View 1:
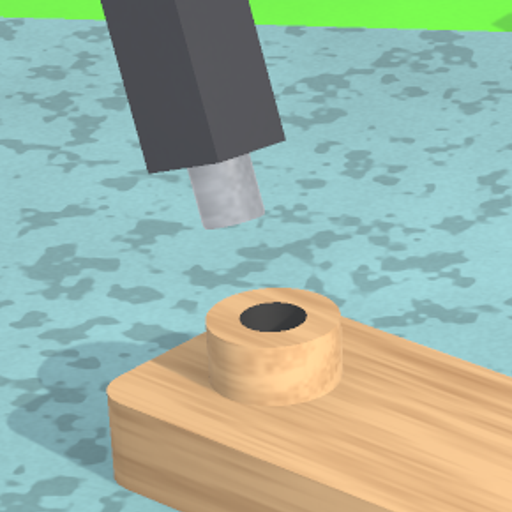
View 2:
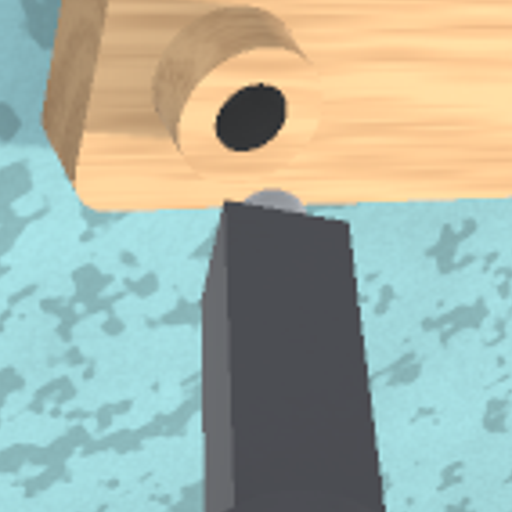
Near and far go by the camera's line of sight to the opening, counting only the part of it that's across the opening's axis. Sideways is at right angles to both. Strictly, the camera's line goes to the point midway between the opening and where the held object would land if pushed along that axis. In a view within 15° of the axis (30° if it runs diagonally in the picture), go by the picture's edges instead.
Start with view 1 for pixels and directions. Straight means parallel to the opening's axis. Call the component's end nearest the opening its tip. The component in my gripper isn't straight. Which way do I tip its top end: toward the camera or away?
Toward the camera.
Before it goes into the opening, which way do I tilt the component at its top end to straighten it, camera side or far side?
Camera side
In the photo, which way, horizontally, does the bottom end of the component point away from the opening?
Right
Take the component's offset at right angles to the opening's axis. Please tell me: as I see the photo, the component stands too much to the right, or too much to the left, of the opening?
Too much to the left
